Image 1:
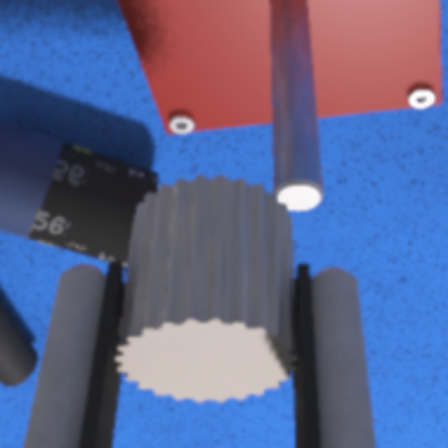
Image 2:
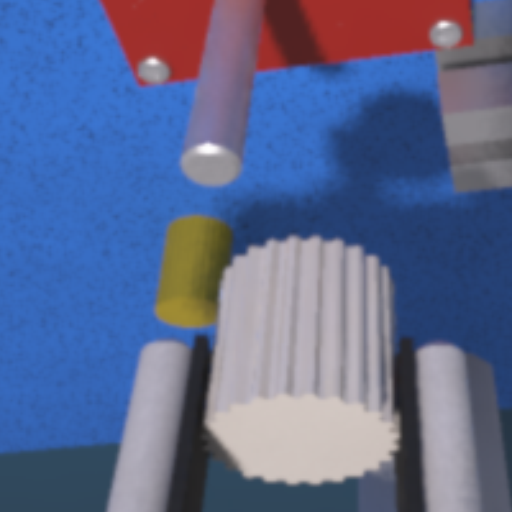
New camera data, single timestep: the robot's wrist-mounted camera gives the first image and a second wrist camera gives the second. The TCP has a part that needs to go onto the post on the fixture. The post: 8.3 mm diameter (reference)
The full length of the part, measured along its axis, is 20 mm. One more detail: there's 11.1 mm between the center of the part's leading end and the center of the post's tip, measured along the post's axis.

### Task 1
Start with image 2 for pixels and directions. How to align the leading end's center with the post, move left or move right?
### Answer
left
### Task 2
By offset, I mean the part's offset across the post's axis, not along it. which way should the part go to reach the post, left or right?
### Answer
left
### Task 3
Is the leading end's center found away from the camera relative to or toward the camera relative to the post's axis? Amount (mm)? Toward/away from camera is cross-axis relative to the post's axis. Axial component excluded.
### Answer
away, 8.9 mm
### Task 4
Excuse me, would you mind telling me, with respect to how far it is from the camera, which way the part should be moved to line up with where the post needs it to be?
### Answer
Nearer the camera
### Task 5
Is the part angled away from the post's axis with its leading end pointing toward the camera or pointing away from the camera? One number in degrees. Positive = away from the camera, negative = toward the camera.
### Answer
0.0
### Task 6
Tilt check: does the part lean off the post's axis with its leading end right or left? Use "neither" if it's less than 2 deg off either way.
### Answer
neither
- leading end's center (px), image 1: [213, 221]
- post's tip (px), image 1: [298, 198]
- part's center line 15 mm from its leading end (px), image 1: [208, 325]
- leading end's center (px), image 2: [308, 287]
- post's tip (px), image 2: [210, 169]
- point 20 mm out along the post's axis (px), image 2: [187, 303]
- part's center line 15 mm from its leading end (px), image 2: [302, 400]
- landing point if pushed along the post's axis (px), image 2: [311, 219]
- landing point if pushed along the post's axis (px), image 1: [216, 158]
